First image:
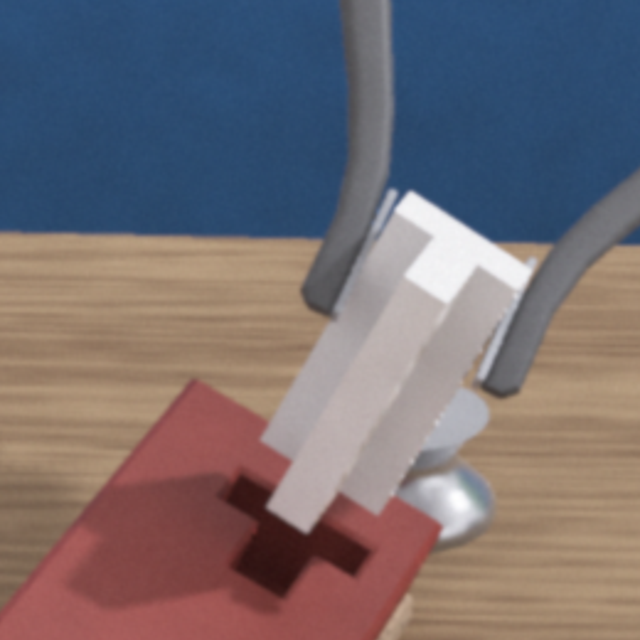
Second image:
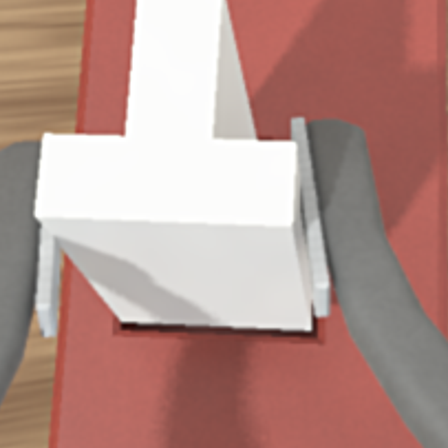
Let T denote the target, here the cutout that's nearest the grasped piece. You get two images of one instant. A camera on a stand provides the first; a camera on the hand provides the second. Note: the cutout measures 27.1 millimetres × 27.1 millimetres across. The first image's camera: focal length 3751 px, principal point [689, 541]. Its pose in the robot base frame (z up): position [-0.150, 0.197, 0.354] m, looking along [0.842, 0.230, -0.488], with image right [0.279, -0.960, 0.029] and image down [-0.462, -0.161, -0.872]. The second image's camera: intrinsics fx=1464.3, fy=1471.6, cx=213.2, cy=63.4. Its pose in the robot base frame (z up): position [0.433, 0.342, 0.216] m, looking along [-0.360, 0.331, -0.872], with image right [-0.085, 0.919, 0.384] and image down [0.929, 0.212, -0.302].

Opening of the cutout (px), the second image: [223, 235]
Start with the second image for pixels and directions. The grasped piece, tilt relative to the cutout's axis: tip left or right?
Right
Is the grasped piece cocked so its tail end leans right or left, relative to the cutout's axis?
Left
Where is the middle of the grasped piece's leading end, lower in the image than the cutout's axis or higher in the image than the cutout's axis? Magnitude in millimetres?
Lower, 2 mm
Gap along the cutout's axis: 11 mm
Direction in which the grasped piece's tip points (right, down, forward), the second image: [0.09, 0.35, 0.93]
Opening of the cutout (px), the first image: [282, 543]
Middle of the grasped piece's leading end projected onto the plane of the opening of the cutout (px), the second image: [225, 252]
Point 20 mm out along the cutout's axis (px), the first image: [328, 459]
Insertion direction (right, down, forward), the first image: [-0.45, 0.72, 0.53]
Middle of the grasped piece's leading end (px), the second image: [221, 232]
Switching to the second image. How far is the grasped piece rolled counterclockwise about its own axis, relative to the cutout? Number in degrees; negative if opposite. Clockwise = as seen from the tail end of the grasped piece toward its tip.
-1
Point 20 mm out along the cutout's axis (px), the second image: [215, 197]
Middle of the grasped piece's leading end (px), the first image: [310, 488]
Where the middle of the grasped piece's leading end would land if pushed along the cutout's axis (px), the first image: [285, 535]
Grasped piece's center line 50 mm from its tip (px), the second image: [176, 109]
